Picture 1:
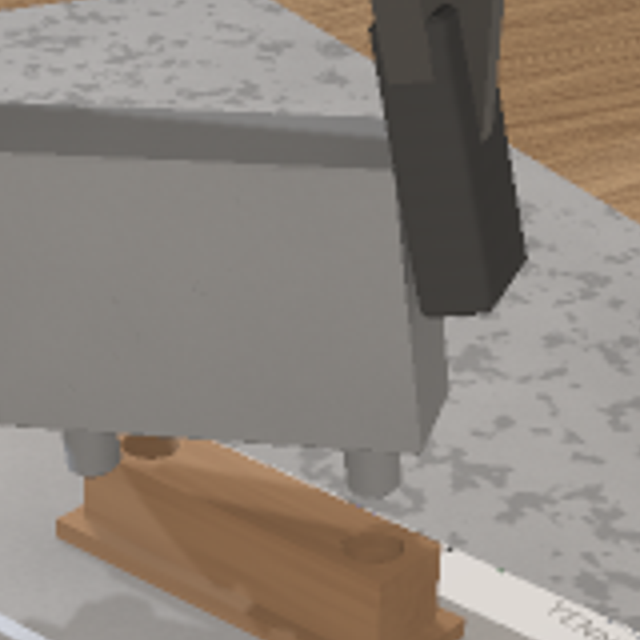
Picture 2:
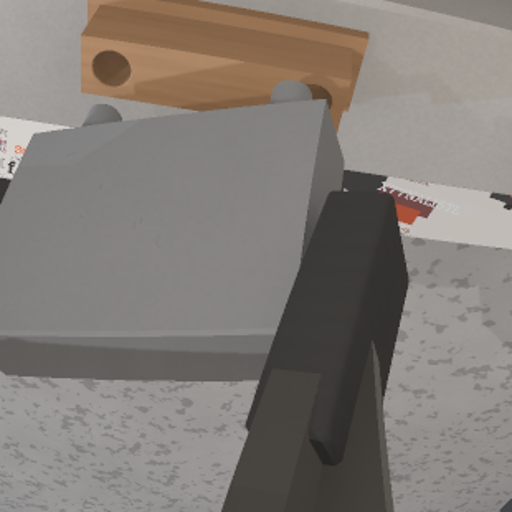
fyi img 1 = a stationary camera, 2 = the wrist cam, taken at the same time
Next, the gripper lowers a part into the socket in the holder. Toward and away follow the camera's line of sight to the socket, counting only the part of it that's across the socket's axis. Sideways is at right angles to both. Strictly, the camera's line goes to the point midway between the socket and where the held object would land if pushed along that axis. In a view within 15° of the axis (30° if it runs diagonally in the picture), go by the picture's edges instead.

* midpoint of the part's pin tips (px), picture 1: (233, 475)
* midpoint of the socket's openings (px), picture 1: (258, 493)
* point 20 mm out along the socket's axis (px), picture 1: (265, 308)
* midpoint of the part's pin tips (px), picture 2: (194, 103)
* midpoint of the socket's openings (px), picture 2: (210, 85)
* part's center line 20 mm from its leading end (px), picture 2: (154, 224)
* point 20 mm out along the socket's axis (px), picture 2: (182, 187)
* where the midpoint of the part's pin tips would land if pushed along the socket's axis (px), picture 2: (196, 94)
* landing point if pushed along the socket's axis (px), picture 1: (232, 494)
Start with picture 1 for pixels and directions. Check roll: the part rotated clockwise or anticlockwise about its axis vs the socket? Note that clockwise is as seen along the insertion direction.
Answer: anticlockwise
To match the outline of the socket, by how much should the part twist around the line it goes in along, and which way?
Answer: Clockwise, 23°.
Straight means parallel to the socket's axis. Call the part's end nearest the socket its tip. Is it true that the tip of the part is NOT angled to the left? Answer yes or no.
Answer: yes
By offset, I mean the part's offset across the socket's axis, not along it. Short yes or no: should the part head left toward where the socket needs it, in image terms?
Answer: No
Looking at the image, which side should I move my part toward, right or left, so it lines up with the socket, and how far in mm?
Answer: Right, 2.5 mm
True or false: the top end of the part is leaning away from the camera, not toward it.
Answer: False
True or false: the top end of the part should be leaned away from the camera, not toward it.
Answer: True
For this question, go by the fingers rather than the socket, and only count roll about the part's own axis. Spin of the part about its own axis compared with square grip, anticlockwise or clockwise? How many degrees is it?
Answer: 0°
